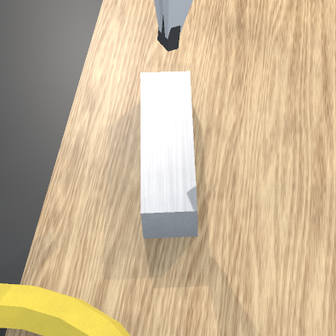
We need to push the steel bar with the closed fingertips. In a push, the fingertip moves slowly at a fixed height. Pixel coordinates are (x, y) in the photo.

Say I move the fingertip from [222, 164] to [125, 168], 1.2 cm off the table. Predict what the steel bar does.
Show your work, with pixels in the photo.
In the photo, it goes mostly left.
The center of mass is at [167, 150].
The push's line passes below the center of mass.
Pushing left, below the center of mass, turns it clockwise.
Answer: It slides, and turns clockwise by about 40° (seen from above).
